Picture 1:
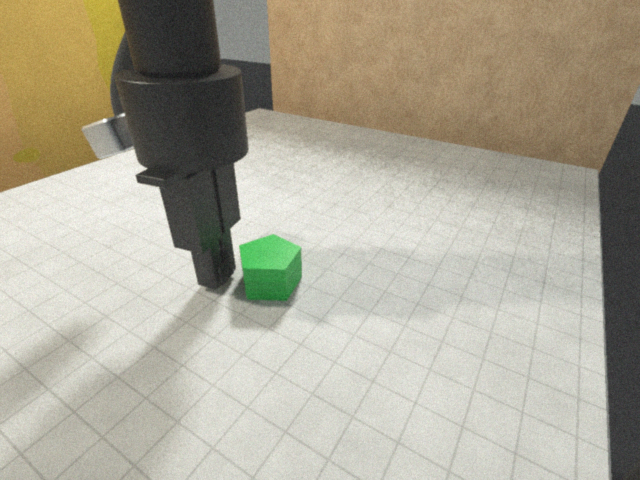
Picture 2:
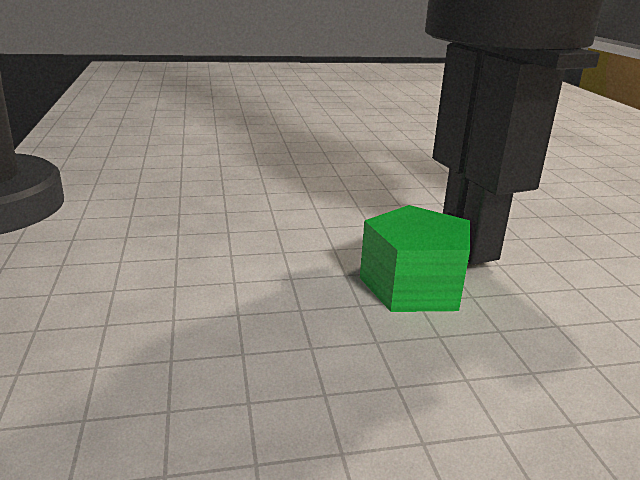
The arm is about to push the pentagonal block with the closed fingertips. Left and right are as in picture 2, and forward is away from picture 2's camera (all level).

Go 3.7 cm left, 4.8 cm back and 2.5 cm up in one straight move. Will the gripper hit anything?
Yes.
